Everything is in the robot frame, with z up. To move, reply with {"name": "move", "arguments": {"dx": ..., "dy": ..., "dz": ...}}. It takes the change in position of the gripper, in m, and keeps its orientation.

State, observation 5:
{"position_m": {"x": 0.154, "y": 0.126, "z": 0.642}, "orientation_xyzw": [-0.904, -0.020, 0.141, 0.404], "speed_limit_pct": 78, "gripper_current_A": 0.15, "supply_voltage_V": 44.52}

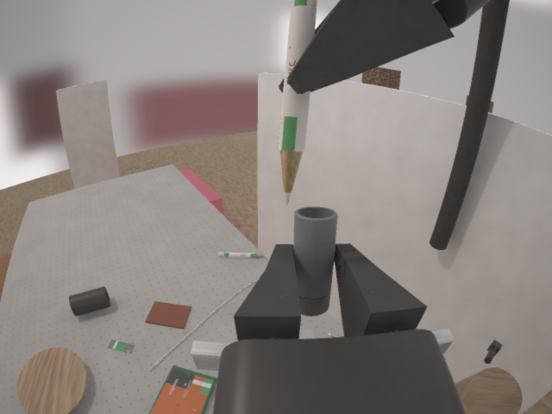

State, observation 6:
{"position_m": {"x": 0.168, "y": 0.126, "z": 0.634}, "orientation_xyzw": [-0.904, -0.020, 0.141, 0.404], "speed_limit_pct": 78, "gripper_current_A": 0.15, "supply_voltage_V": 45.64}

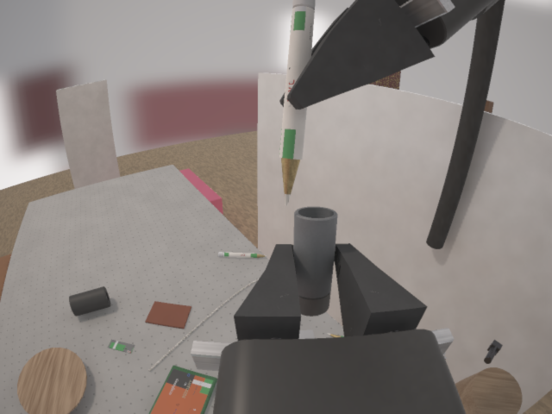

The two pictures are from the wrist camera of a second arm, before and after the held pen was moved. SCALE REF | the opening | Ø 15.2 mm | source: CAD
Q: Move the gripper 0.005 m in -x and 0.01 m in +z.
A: {"name": "move", "arguments": {"dx": -0.005, "dy": 0.000, "dz": 0.010}}
